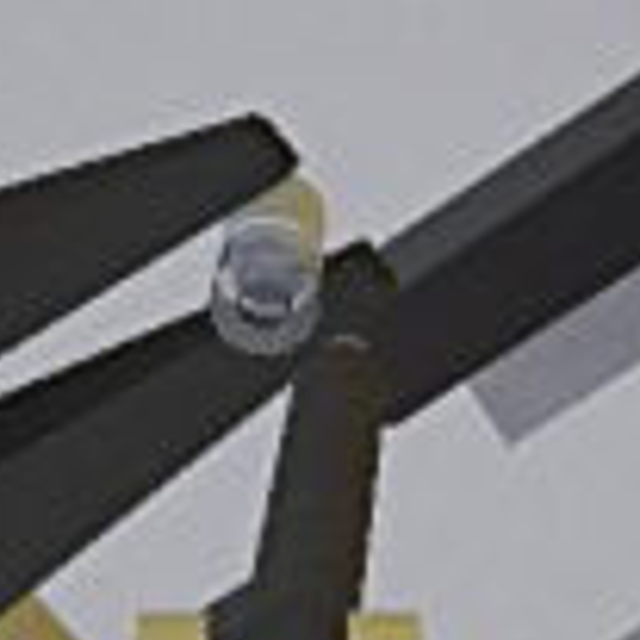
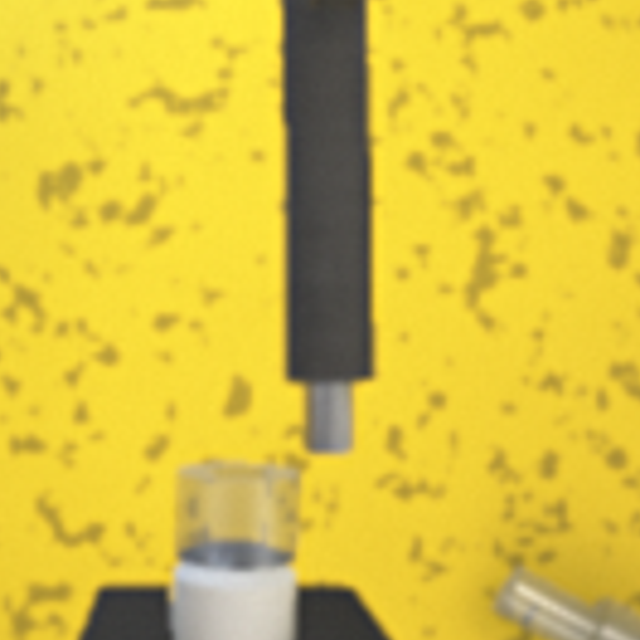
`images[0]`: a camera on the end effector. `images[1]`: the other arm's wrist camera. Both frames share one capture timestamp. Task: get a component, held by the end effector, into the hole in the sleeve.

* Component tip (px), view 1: [345, 355]
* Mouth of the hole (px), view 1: [264, 304]
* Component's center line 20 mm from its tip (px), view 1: [329, 449]
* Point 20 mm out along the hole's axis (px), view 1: [252, 396]
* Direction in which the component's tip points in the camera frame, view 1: [0.10, -0.47, 0.88]
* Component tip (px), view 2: [329, 450]
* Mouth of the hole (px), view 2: [239, 472]
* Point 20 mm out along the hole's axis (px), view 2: [246, 249]
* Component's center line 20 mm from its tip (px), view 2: [328, 235]
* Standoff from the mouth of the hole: 1.4 mm
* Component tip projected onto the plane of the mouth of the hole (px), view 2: [328, 465]
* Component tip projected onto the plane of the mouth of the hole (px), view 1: [346, 348]

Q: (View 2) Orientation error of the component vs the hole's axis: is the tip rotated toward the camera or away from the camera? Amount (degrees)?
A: 2° away

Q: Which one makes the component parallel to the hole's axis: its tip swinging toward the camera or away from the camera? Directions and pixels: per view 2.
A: Toward

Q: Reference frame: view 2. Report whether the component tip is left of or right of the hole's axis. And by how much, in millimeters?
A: 8.0 mm right

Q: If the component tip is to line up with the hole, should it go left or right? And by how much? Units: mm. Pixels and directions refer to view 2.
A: 8.0 mm left

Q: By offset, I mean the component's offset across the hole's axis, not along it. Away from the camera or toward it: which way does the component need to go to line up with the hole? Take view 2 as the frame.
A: toward

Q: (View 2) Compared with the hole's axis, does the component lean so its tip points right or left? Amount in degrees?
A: 2° right

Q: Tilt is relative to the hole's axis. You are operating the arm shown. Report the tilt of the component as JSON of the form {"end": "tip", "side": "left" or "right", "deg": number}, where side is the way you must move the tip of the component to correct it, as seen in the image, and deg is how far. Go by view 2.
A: {"end": "tip", "side": "left", "deg": 2}

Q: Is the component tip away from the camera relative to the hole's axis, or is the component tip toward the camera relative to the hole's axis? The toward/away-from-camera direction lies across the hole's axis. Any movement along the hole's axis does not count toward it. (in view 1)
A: Away
